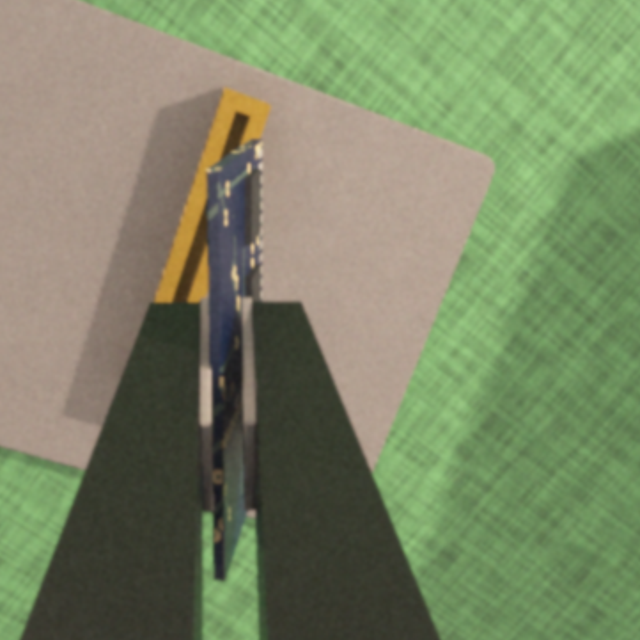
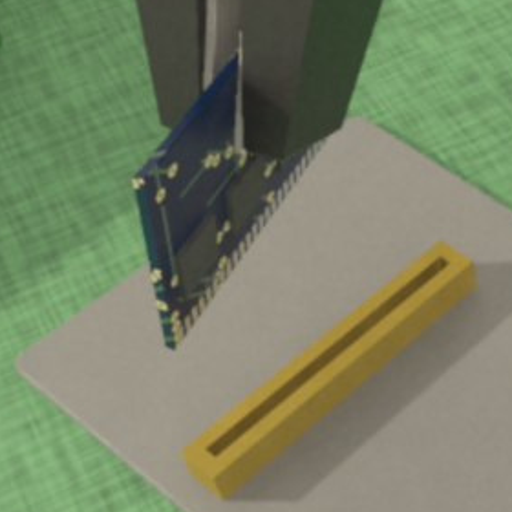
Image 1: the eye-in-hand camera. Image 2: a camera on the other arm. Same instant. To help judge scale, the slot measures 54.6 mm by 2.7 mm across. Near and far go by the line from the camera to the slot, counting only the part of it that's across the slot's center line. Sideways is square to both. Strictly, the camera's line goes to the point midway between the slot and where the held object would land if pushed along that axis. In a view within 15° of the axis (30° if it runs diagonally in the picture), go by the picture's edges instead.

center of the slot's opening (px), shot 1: (193, 259)
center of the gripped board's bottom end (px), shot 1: (257, 309)
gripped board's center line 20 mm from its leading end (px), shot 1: (239, 342)
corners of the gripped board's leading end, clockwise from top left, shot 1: (251, 143), (262, 143), (262, 461), (253, 460)
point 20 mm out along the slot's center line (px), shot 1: (194, 285)
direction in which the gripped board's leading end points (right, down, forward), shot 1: [0.07, -0.30, 0.95]
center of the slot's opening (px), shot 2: (334, 350)
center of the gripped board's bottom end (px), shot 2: (259, 226)
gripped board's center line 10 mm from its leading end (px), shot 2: (256, 187)
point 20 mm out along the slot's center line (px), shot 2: (312, 276)
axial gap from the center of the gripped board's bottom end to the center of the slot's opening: 26 mm
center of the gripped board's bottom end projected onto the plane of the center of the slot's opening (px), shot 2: (291, 324)
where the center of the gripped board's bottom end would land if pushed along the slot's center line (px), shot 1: (248, 273)
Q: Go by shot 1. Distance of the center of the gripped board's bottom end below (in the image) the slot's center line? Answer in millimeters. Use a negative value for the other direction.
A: 3
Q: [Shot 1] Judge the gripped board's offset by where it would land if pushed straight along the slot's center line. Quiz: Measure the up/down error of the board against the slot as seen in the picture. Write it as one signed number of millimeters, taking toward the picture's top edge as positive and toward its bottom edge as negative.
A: -3 mm
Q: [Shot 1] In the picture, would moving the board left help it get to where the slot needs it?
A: Yes
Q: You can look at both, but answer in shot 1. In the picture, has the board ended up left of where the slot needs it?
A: No
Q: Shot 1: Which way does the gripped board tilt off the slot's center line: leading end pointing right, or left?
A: right
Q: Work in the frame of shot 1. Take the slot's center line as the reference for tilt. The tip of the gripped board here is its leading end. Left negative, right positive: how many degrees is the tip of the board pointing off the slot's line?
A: 11°
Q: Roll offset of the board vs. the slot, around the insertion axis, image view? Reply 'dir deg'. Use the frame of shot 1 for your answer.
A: ccw 20
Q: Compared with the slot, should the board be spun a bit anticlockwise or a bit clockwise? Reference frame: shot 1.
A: clockwise
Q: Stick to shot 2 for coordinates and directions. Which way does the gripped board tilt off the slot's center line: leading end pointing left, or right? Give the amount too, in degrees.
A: 7 deg left
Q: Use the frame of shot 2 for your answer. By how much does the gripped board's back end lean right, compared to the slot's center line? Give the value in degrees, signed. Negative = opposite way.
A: 7
